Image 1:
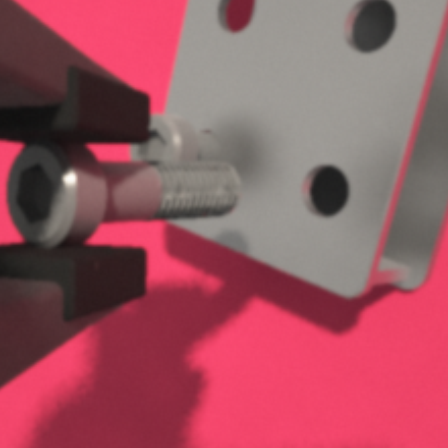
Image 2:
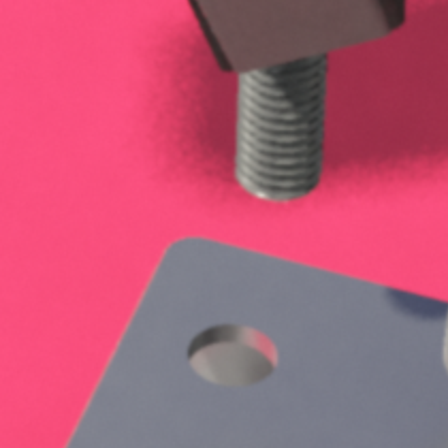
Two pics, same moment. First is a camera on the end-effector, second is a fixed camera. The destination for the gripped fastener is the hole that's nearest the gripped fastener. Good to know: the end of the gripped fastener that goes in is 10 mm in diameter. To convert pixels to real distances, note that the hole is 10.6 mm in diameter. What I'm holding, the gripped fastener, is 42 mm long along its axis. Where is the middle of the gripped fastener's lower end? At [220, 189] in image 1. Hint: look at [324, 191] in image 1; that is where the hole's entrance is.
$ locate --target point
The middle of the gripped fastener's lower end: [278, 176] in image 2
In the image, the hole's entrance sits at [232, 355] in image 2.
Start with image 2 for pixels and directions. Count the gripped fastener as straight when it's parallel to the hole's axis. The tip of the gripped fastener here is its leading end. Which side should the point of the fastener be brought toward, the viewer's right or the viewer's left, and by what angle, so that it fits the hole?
The viewer's left, 2°

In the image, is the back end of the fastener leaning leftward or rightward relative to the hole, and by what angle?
Leftward, 2°

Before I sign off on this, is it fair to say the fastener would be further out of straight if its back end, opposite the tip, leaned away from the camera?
Yes

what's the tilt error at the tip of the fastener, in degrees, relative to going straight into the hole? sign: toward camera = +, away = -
+2°
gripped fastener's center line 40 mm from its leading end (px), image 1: [47, 193]
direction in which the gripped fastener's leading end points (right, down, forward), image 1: [0.73, -0.04, 0.68]
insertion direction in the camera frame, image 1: [0.76, 0.00, 0.66]
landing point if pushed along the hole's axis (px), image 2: [263, 356]
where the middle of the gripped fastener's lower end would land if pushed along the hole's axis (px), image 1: [308, 191]

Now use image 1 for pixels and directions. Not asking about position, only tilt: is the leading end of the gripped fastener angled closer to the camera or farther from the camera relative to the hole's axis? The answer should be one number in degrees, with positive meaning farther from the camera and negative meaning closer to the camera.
2

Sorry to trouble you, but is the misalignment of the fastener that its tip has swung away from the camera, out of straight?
Yes
